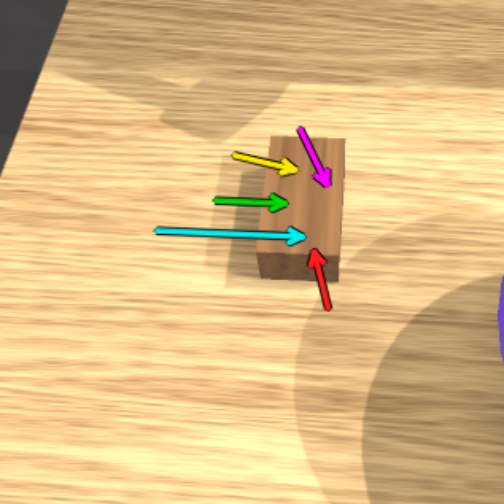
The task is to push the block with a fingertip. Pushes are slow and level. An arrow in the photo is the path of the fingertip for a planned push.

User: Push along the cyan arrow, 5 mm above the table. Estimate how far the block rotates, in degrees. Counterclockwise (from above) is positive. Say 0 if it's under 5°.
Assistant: 35

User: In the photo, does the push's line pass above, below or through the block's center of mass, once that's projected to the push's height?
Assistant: Below it

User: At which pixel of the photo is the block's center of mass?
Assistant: (303, 207)

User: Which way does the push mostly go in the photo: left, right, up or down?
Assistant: right

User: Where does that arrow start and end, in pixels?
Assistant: From (157, 230) to (302, 236)
